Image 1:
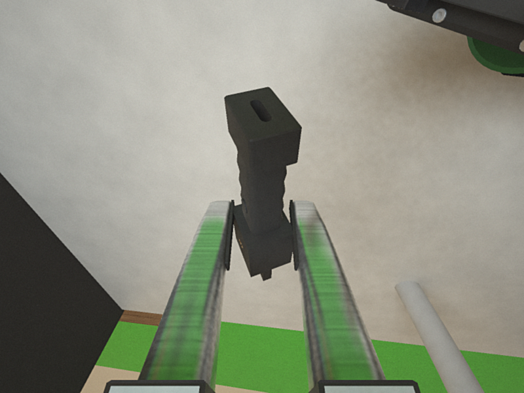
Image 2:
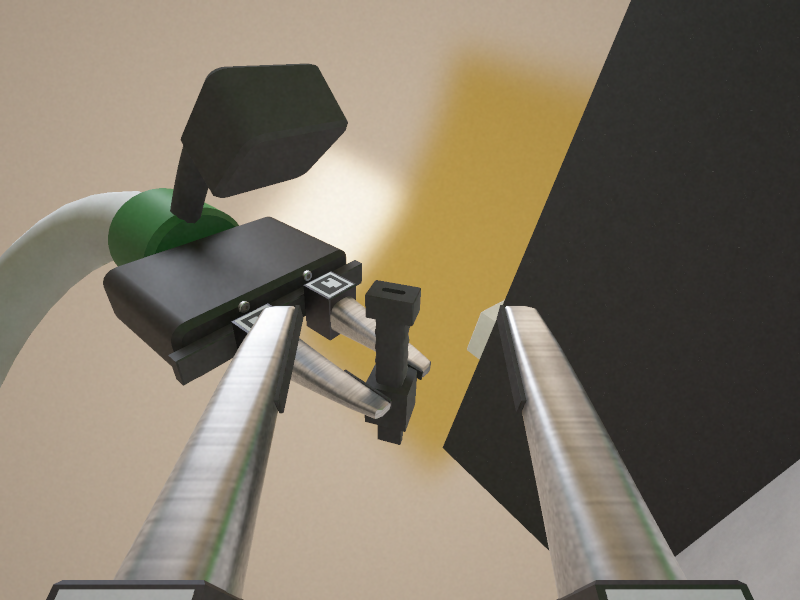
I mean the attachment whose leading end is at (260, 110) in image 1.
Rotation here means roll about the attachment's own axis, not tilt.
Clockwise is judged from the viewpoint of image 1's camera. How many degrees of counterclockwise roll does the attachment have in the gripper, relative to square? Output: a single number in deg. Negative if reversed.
+21
